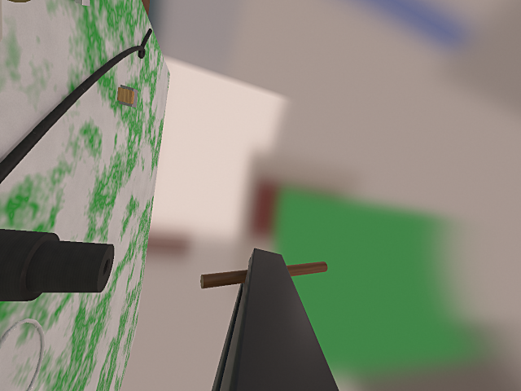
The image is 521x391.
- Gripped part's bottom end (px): (201, 281)
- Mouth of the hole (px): (106, 267)
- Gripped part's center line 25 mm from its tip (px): (270, 273)
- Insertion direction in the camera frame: [-0.93, -0.15, -0.33]
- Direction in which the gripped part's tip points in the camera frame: [-0.89, -0.05, -0.46]
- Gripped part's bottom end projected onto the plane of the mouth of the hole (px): (100, 279)
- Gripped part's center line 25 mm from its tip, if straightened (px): (273, 283)

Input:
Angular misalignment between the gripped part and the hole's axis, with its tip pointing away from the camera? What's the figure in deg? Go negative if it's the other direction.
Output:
-6

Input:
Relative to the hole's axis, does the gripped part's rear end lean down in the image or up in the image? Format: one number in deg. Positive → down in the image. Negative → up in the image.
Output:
-8

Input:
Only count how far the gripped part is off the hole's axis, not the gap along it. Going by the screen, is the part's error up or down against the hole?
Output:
The error is down on the screen.

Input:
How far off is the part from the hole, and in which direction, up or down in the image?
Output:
3.2 mm down
